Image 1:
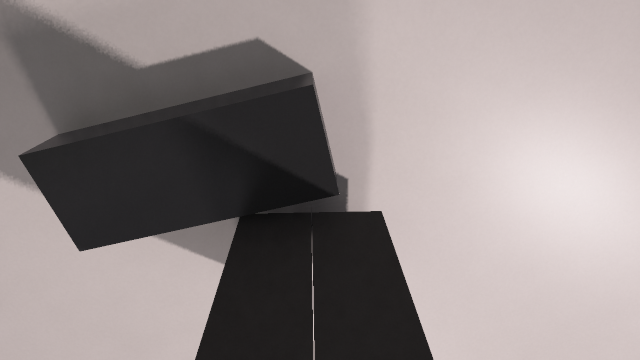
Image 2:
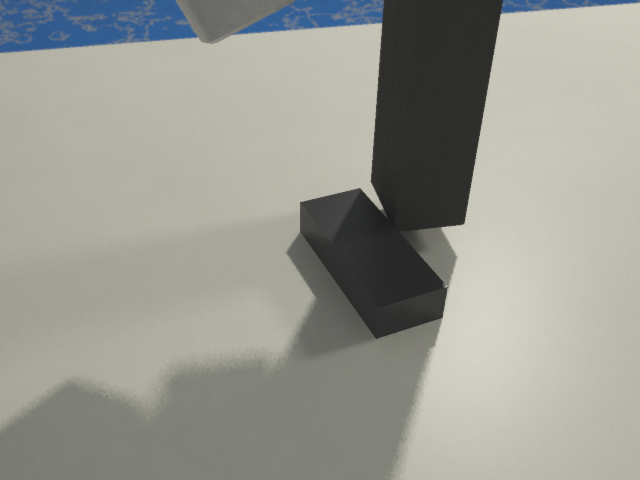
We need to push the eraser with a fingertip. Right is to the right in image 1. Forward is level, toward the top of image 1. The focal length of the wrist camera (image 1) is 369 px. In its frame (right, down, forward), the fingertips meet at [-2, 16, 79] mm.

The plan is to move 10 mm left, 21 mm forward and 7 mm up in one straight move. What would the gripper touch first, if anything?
The eraser

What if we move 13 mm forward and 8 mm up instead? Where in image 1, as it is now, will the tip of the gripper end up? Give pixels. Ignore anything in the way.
[312, 223]
